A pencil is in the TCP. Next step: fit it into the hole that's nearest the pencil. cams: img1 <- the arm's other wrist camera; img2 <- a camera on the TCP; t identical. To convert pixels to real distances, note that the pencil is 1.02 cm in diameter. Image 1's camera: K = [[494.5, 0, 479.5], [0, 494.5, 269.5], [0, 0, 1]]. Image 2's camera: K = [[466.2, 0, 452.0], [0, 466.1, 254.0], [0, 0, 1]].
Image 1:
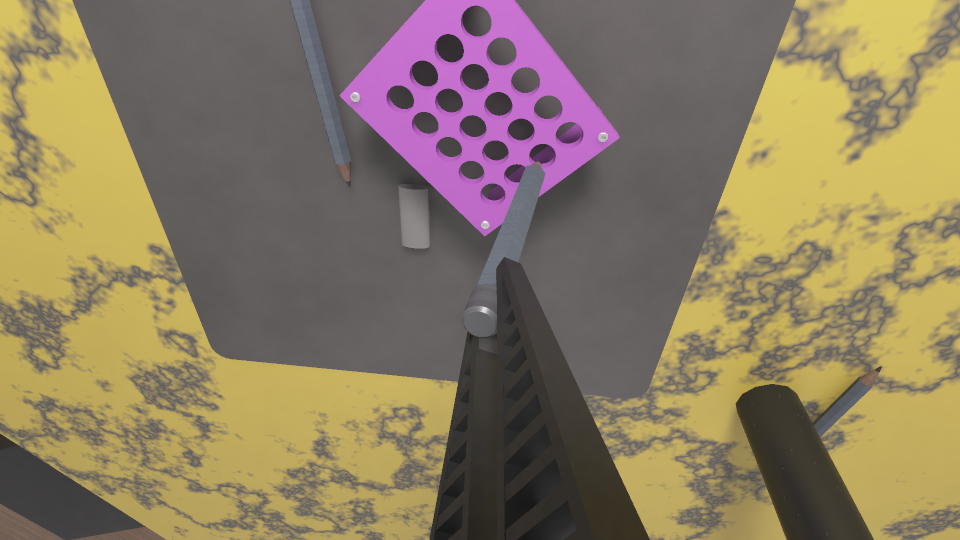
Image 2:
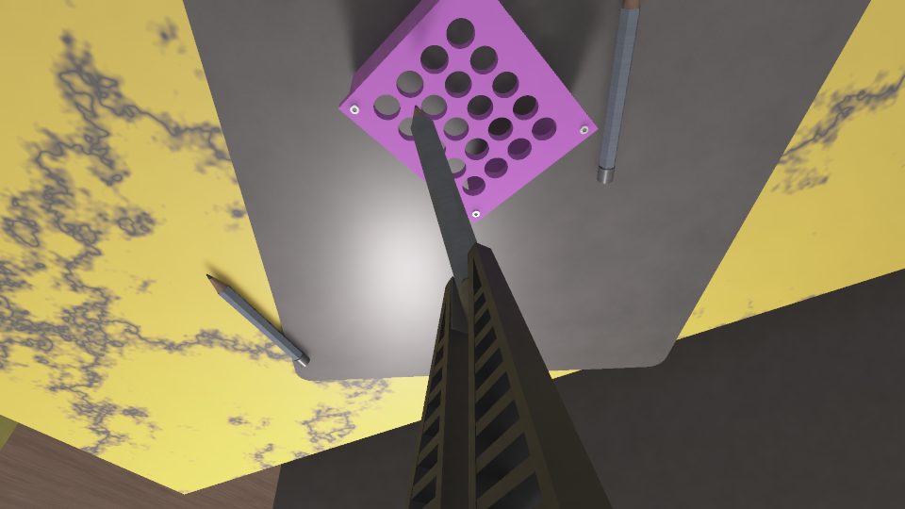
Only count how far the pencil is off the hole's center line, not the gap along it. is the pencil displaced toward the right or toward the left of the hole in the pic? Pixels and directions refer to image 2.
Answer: toward the right

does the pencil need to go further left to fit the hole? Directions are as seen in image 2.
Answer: yes

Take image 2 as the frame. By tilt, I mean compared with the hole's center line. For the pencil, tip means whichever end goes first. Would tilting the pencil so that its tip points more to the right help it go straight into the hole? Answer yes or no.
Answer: yes

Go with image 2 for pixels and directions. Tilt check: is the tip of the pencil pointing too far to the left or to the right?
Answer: left

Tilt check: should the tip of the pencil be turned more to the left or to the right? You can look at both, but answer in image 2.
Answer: right

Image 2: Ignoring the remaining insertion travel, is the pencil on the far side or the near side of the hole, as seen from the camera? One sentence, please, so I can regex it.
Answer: It is on the far side.

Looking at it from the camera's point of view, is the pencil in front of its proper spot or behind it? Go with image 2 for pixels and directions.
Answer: behind

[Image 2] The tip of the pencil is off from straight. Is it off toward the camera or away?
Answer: toward

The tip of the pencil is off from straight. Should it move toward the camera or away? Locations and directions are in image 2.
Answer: away
